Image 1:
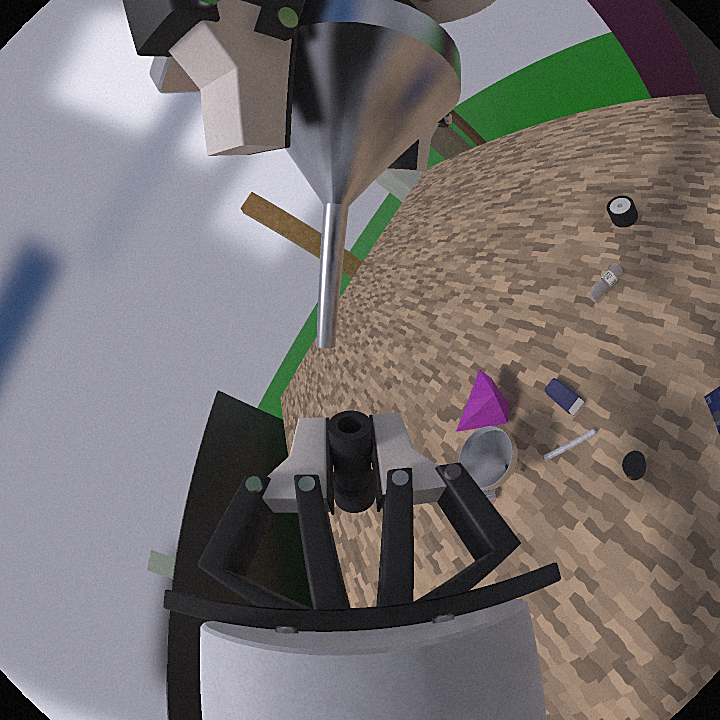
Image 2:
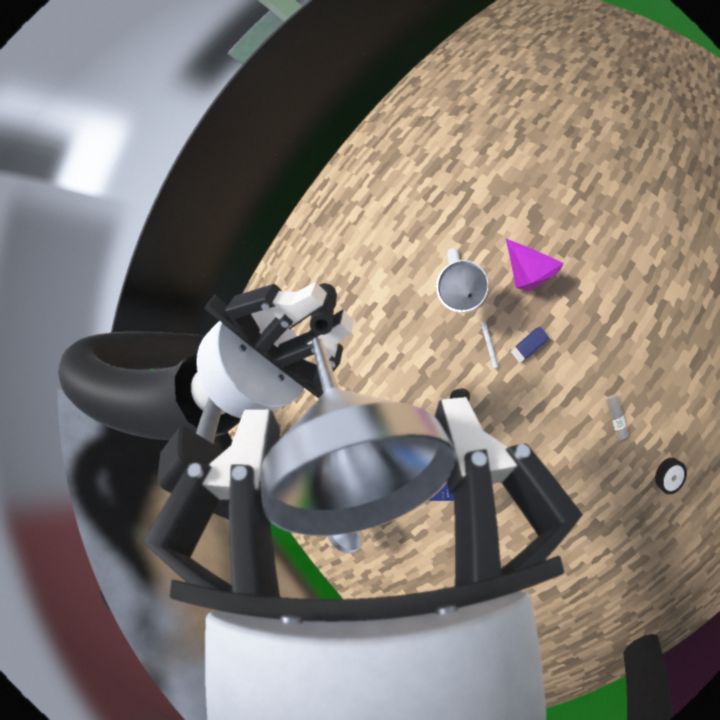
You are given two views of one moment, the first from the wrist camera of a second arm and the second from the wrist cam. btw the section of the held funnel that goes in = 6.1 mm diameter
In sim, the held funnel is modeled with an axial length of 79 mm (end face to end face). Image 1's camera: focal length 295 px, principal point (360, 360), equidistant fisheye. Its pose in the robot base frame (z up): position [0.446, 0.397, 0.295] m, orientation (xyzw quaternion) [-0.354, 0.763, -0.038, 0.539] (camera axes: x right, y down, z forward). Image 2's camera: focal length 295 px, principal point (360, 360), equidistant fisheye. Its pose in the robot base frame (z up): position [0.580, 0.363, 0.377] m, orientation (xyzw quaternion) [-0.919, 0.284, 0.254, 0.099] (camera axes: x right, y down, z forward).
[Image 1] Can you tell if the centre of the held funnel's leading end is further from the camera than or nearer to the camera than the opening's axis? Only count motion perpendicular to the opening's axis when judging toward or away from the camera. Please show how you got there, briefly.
Image 1: tip at (325, 345), opening at (349, 424)
Image 2: tip at (317, 342), opening at (321, 325)
Let g be the gap along the axis, d the offset away from image 1's camera, and s the offset to the right in image 1
s ≈ -4.8 mm
In image 1 it looks 20.6 mm out along the axis: 0.73 g + 0.68 d + 0.03 s = 20.6
In image 2 it looks 8.1 mm out along the axis: 0.53 g - 0.65 d + 0.54 s = 8.1
Solving: g = 24.9 mm, d = 3.8 mm
Answer: further

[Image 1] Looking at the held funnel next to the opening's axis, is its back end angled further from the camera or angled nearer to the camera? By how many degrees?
further, 10°

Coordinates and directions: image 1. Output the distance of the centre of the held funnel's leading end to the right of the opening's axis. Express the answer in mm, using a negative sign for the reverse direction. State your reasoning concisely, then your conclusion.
Tip at (325, 345), opening at (349, 424)
Gap along the axis ≈ 24.7 mm
Pushed straight in, it lands at (333, 417)
Its miss has a component of 16.0 px to the left
Scale that way ≈ 3.32 px/mm
Offset = 16.0 / 3.32 = 4.8 mm
Answer: -4.8

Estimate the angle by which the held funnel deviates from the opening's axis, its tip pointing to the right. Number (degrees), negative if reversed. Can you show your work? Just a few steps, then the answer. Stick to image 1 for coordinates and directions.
Tip at (325, 345)
50 mm back along its center line: (341, 152)
If it were straight, that would be at (312, 141)
The difference has a component of 28.7 px to the right
At about 4.37 px/mm, that's 28.7 / 4.37 = 6.6 mm
Its back end leans asin(6.6 / 50) = 8° that way, so its tip points to the left
Answer: -8

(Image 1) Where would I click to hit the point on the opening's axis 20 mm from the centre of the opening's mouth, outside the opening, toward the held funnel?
(346, 367)

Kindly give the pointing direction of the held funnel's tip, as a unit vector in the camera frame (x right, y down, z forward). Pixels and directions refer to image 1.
[-0.09, 0.94, 0.34]

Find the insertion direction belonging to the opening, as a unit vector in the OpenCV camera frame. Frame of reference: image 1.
[0.03, 0.86, 0.51]

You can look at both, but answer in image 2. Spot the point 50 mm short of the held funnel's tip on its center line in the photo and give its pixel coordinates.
(341, 422)

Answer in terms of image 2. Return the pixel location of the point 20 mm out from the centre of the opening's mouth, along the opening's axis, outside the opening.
(319, 346)

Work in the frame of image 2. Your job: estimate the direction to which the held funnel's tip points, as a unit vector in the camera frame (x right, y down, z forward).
[-0.27, -0.59, 0.76]

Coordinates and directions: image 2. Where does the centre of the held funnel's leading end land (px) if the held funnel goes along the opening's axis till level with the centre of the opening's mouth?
(320, 315)

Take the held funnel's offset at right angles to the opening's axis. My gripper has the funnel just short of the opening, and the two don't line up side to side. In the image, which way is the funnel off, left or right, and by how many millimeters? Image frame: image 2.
Left, 1.3 mm

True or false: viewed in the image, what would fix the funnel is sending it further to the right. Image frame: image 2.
True
